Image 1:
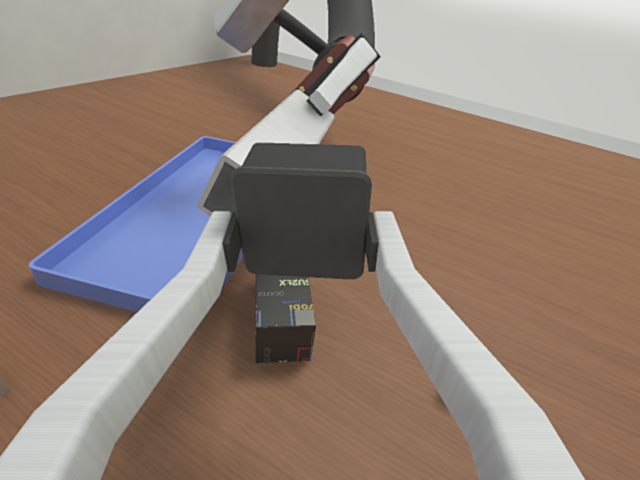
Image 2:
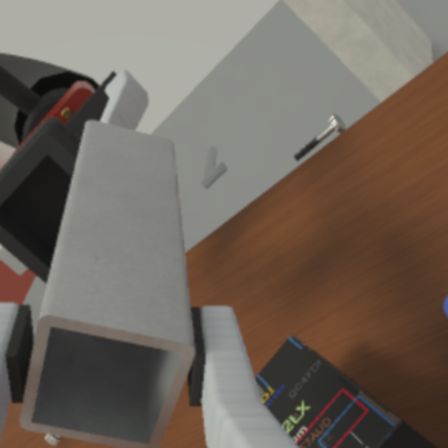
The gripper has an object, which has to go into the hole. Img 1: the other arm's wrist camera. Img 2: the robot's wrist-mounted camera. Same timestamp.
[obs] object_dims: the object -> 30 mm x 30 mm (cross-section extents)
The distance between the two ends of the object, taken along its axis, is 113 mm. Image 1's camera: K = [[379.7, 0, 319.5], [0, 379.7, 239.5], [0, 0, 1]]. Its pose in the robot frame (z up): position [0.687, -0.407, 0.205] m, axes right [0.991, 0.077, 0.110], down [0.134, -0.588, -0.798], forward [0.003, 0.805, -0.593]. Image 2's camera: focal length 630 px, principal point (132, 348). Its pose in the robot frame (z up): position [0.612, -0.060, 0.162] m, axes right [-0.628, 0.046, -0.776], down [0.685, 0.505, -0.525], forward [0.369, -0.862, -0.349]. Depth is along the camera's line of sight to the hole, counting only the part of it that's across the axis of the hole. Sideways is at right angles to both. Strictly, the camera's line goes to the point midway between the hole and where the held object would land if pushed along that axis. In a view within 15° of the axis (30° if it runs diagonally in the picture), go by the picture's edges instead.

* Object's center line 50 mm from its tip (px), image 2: (115, 241)
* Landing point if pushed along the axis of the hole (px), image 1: (238, 204)
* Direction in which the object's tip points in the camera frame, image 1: [-0.20, 0.54, -0.81]

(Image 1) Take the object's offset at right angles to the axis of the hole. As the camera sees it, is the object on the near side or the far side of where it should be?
the far side

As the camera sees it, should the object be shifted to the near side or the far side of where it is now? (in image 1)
the near side
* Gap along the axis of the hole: 2.3 mm
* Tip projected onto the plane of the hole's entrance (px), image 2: (121, 170)

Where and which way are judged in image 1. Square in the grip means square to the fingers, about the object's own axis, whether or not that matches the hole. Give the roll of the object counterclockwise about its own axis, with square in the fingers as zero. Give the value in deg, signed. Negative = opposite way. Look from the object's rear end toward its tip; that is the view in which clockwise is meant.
-13
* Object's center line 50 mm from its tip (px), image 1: (276, 157)
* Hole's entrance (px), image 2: (51, 216)
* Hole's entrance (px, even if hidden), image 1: (308, 194)
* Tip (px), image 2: (121, 172)

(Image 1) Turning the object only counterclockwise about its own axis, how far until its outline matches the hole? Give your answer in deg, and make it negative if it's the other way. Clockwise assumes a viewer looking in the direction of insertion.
-32
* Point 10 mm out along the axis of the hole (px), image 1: (311, 182)

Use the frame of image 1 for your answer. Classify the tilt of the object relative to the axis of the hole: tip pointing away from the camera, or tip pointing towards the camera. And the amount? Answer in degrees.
Towards, 1 deg

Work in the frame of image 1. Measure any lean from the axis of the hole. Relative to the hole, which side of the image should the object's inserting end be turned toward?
Right
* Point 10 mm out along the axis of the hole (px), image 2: (48, 225)
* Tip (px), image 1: (240, 201)

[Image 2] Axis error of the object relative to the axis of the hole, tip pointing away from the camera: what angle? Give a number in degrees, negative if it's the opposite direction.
-8

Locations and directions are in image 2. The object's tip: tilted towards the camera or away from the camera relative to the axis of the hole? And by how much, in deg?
Towards, 8 deg
